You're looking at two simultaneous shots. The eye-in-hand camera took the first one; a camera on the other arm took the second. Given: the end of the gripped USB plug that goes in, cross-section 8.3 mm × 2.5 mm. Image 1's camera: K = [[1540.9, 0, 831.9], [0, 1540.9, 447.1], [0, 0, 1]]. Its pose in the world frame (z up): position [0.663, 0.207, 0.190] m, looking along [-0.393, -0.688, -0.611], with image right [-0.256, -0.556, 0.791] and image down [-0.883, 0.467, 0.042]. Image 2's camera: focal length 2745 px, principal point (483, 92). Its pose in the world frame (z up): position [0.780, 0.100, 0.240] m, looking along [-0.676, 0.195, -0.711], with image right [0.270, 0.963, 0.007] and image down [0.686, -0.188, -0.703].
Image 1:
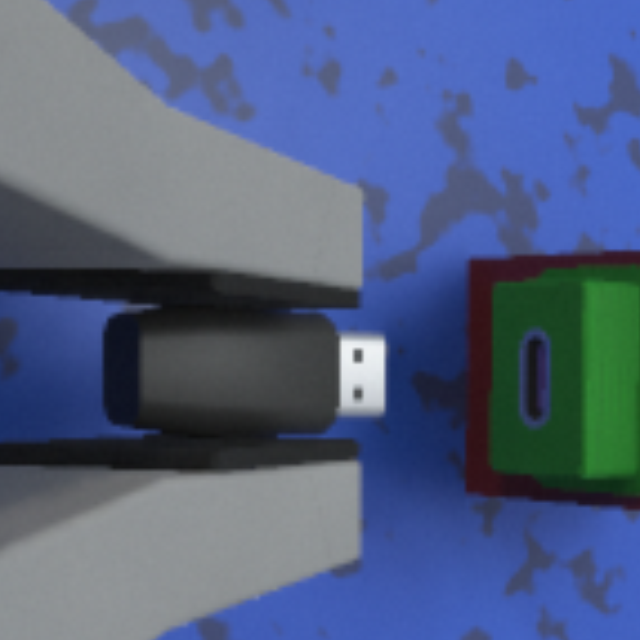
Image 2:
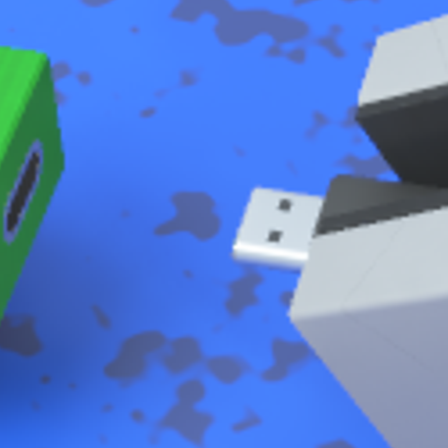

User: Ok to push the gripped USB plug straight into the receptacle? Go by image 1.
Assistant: Yes. It's lined up and straight, so slide it straight in.
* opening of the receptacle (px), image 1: (535, 378)
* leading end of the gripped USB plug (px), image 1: (379, 375)
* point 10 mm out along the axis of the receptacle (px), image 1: (460, 376)
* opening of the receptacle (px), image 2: (22, 191)
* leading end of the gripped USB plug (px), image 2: (243, 224)
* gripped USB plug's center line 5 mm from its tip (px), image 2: (299, 233)
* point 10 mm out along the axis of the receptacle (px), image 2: (133, 208)
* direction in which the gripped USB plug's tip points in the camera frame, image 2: [-0.98, -0.14, 0.13]
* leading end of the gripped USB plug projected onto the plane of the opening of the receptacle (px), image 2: (22, 191)
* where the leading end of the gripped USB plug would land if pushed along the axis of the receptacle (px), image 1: (535, 378)
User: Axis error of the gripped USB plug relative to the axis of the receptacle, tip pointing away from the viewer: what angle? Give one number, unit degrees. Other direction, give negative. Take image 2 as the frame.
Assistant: 0
